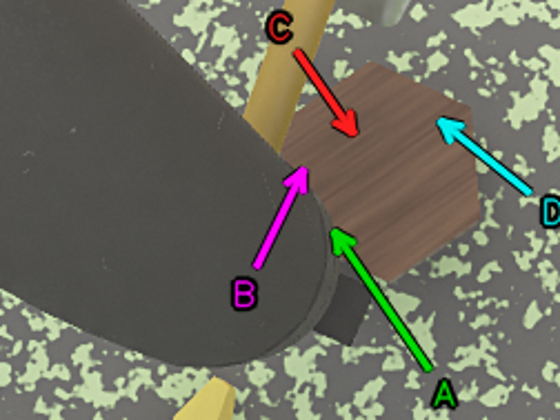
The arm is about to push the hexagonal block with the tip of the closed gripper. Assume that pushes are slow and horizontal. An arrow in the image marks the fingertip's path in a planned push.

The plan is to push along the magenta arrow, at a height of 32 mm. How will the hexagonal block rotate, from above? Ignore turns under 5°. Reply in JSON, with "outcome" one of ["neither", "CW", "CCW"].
{"outcome": "CW"}

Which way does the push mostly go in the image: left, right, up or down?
up

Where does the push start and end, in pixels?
From [257, 265] to [302, 171]
